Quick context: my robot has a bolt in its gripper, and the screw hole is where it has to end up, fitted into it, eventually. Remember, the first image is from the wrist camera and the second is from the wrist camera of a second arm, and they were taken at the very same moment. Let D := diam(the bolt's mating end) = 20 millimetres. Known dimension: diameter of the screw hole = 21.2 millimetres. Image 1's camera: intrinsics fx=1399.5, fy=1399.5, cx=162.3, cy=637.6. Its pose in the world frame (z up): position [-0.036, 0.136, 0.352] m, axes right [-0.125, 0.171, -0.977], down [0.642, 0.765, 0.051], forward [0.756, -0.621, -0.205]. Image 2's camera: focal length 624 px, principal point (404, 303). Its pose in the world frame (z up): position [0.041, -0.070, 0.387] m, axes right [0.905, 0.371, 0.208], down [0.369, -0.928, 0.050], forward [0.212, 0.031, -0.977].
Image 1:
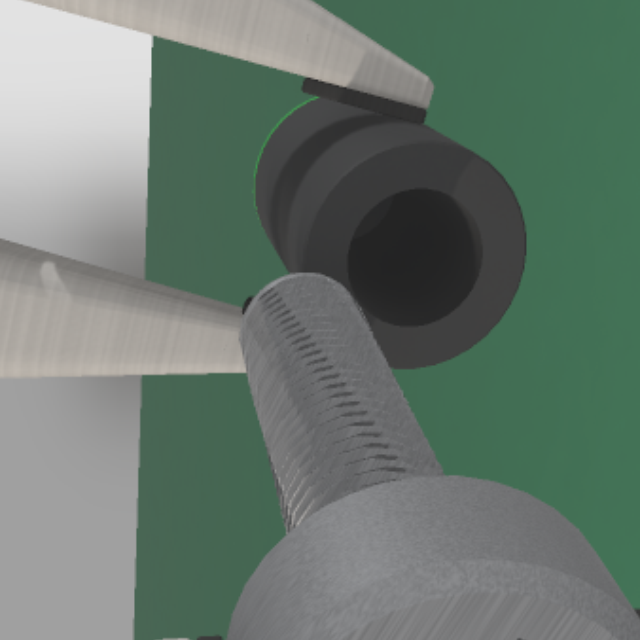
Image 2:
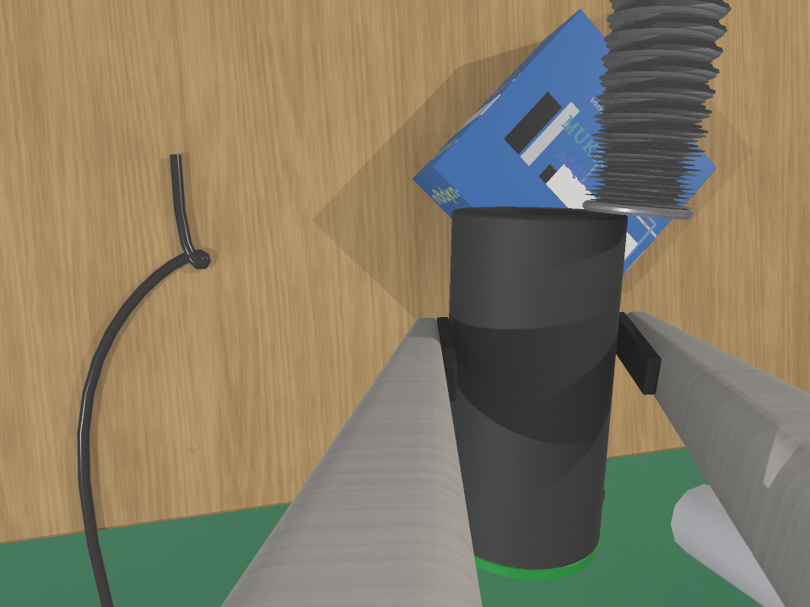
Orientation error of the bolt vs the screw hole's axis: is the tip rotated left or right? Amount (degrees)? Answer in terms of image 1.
1° right
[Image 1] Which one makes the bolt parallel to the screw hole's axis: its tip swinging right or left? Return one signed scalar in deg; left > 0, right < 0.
1
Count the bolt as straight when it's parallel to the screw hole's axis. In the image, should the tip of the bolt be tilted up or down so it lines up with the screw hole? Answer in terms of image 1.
down
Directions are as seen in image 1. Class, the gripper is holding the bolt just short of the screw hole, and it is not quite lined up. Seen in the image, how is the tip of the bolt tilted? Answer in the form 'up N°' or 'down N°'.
up 4°
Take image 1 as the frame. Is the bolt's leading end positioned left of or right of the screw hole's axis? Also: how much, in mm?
17 mm left
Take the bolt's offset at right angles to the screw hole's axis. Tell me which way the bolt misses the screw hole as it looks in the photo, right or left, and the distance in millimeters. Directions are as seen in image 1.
Left, 17 millimeters
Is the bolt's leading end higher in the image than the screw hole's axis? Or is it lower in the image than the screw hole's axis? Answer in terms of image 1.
Lower
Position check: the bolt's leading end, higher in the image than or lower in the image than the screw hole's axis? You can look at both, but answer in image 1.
Lower
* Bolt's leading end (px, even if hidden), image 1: (301, 331)
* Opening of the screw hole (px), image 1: (415, 259)
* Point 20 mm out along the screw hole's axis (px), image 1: (444, 288)
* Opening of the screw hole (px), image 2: (537, 211)
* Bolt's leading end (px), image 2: (635, 213)
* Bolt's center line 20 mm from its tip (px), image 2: (653, 100)
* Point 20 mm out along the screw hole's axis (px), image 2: (543, 110)
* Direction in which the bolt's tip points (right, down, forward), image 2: [-0.08, 0.97, 0.21]
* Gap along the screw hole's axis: 1 mm
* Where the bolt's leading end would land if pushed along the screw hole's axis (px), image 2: (635, 218)
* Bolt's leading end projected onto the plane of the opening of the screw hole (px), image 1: (300, 330)
